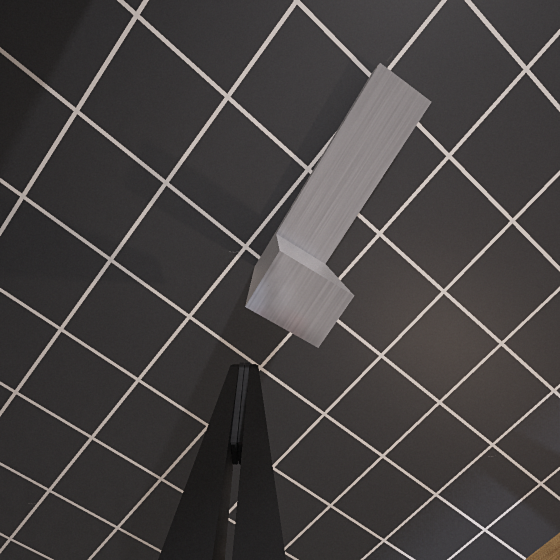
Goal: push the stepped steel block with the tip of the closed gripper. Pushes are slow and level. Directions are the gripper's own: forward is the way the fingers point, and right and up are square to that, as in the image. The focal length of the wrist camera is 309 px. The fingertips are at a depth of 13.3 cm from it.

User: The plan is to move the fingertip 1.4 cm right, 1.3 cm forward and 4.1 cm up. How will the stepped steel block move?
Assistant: It slides, and turns clockwise by about 5° (seen from above).
